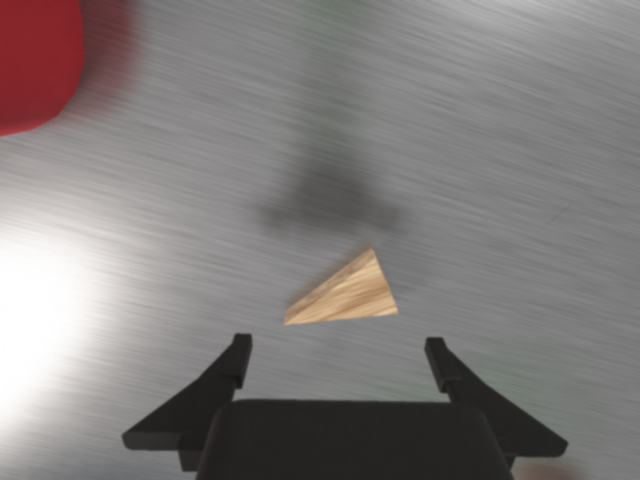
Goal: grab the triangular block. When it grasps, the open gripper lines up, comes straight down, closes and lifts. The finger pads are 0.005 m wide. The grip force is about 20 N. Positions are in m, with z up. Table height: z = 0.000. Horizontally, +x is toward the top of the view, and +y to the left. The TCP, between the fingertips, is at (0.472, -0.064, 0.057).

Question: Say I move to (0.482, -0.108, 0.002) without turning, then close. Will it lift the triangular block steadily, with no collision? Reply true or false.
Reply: false
